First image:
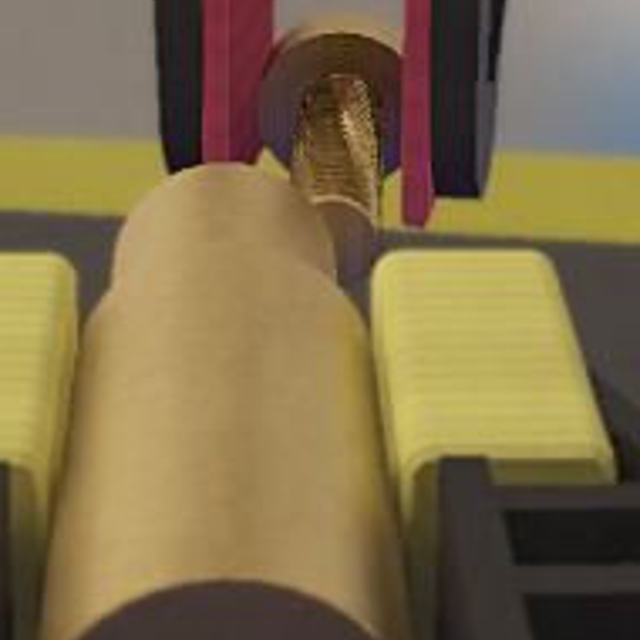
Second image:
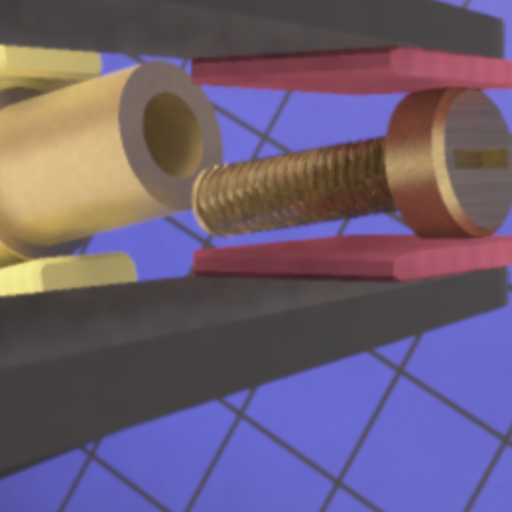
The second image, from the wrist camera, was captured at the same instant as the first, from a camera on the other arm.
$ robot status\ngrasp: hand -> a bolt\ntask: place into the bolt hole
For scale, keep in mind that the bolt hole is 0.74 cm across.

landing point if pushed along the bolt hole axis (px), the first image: (333, 262)
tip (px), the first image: (331, 242)

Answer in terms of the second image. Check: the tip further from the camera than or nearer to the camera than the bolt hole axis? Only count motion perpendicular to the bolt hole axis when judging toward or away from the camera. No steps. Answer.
nearer

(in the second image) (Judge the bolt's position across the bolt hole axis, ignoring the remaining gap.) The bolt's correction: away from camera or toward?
Away from the camera.

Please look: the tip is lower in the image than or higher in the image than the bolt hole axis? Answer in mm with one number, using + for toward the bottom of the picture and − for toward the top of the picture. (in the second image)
6.2
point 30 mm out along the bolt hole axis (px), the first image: (224, 100)

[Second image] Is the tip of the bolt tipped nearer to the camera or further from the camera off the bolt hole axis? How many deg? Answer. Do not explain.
3° further

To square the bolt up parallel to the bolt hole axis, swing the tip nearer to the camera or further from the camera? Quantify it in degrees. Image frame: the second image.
3° nearer

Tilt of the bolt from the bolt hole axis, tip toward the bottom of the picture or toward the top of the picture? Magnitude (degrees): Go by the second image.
4° up

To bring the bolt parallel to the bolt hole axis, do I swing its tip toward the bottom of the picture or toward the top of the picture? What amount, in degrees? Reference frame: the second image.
4° down
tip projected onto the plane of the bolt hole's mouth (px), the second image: (184, 210)
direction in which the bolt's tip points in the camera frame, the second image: [-0.86, 0.15, 0.49]
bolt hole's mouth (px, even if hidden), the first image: (224, 266)
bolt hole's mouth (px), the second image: (173, 135)
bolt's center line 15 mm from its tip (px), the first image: (338, 145)
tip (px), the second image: (215, 202)
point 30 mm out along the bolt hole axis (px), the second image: (486, 46)

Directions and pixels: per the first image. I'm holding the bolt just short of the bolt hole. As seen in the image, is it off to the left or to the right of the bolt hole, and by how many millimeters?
To the right, 6.3 mm

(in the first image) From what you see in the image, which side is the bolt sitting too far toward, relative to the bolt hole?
The right
